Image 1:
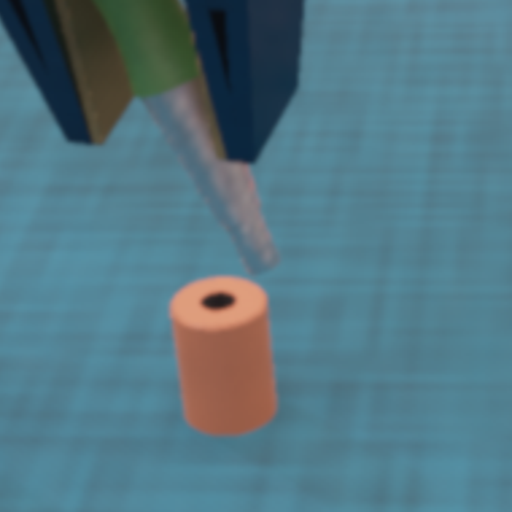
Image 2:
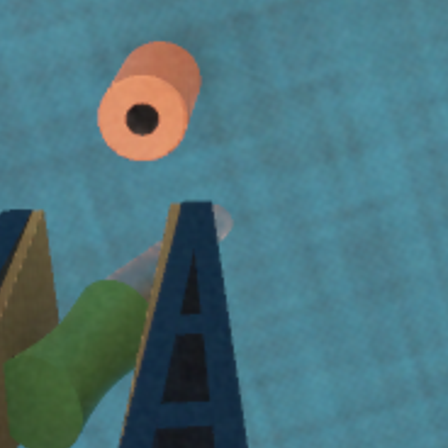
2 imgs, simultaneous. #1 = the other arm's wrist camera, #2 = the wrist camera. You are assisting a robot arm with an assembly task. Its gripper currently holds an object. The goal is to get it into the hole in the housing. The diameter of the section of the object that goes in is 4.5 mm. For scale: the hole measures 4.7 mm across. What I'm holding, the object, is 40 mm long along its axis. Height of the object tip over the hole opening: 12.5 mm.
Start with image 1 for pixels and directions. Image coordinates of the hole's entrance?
(218, 301)

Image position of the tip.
(264, 266)

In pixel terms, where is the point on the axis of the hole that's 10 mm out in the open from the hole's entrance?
(210, 234)

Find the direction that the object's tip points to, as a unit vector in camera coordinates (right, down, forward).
[0.37, 0.78, 0.51]

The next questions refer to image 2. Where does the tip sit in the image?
(217, 219)

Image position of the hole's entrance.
(142, 119)

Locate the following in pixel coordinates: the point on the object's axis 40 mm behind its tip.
(39, 402)

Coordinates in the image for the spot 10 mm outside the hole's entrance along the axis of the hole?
(129, 146)

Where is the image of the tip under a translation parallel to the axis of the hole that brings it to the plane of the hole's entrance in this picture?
(226, 180)

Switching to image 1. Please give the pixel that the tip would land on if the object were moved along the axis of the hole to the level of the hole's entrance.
(272, 352)

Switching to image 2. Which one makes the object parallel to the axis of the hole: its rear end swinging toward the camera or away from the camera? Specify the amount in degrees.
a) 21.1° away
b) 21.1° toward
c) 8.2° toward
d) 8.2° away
c

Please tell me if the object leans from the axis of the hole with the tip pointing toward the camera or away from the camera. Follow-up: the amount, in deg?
toward, 8.2°

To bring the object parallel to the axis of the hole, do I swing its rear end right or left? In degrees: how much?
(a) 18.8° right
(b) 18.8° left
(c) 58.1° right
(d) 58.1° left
a

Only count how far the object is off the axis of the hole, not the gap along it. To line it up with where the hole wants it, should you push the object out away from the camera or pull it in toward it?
Pull in

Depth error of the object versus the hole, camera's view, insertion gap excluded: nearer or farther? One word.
farther

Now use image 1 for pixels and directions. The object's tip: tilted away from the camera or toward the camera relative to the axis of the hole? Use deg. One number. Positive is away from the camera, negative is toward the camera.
-8.3
